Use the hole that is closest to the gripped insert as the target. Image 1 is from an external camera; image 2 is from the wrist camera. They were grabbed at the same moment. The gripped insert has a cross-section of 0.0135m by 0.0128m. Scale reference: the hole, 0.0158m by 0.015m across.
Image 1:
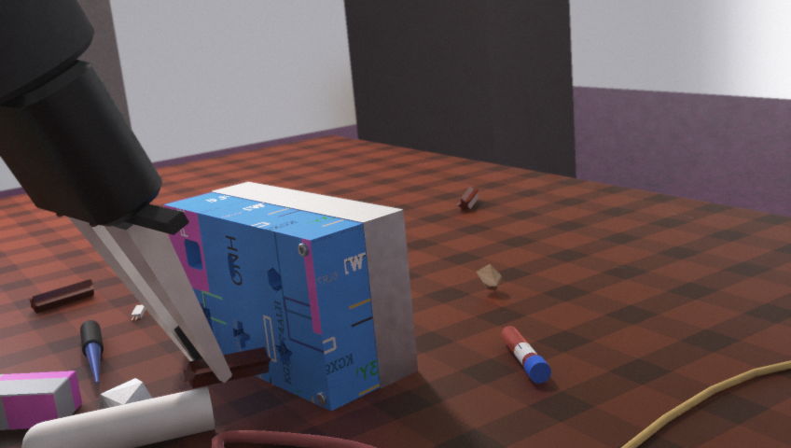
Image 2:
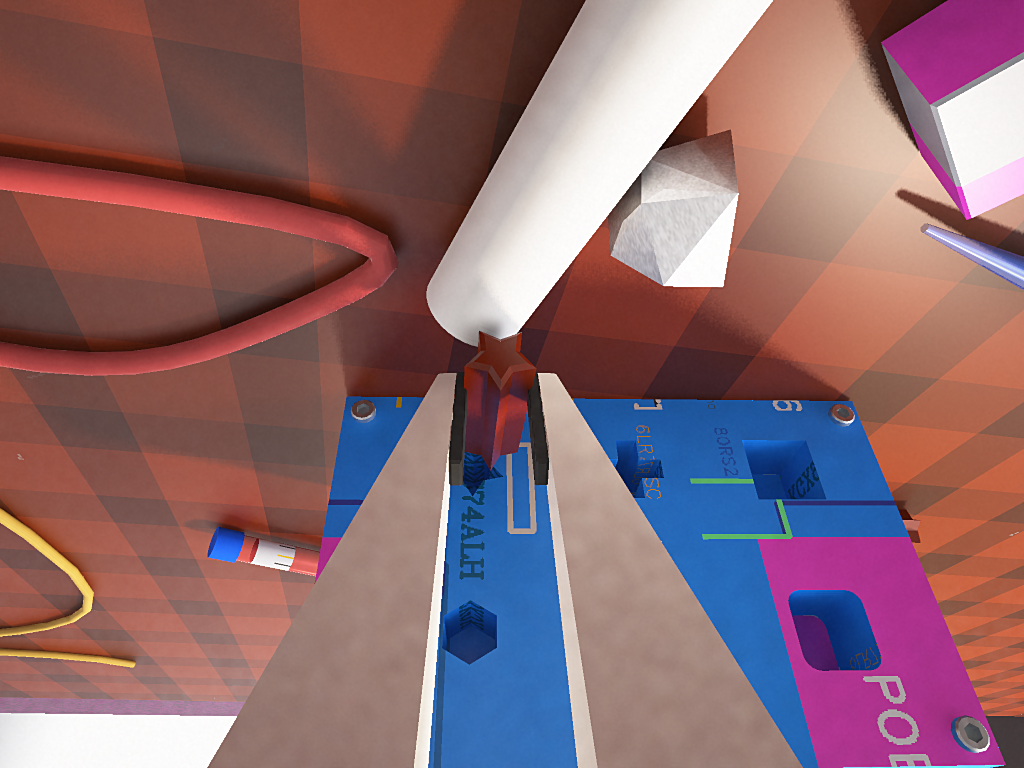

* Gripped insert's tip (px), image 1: [266, 359]
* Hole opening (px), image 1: [284, 353]
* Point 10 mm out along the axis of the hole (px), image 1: [268, 359]
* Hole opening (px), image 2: [473, 467]
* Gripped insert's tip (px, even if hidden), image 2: [490, 445]
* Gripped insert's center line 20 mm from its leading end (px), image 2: [494, 411]
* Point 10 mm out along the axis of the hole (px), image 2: [472, 447]
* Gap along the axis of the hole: 9 mm
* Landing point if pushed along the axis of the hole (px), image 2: [489, 463]
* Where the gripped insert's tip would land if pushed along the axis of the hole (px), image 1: [279, 353]
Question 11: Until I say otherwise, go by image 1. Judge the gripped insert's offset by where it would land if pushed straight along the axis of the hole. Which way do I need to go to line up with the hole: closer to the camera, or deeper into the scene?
Closer to the camera.
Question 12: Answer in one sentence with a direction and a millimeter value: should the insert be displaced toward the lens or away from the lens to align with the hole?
It should be displaced 5 mm toward the lens.
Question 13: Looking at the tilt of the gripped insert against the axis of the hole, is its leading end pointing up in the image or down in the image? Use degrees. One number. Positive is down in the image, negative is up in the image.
9.4
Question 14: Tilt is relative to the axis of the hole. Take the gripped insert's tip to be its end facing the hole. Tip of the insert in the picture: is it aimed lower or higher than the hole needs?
lower
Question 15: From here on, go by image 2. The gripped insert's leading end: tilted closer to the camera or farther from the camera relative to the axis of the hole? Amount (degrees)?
9.8 degrees farther
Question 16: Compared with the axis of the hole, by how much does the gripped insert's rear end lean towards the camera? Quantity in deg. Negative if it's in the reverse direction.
9.8
